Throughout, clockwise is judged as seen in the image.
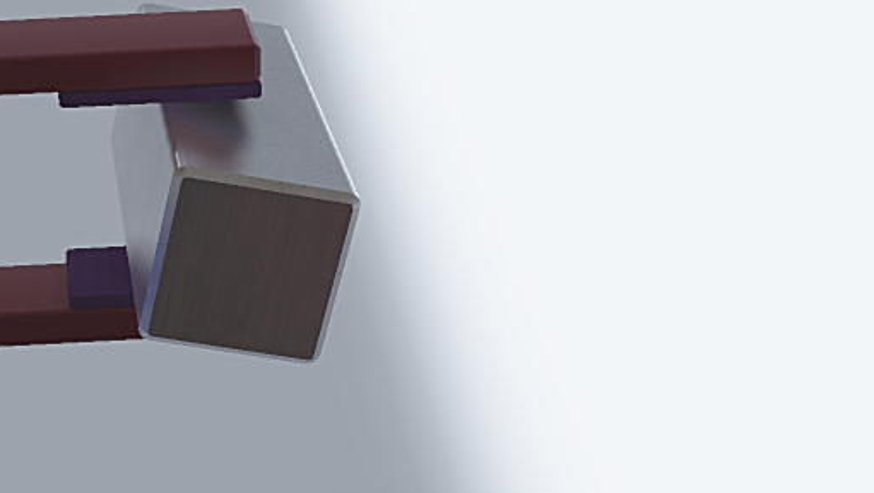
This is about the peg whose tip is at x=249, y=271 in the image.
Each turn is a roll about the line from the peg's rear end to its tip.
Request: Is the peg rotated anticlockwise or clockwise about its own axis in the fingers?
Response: clockwise

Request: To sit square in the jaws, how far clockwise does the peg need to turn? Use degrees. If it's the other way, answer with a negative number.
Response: -13
